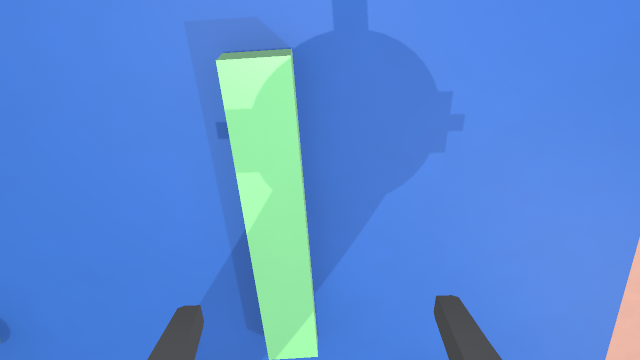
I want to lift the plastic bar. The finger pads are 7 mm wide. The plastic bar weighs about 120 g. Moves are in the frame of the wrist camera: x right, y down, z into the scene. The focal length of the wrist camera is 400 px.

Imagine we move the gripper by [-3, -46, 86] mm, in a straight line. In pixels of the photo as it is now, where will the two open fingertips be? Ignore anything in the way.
[248, 158] and [378, 154]

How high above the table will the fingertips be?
36 mm

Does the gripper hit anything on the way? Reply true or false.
false
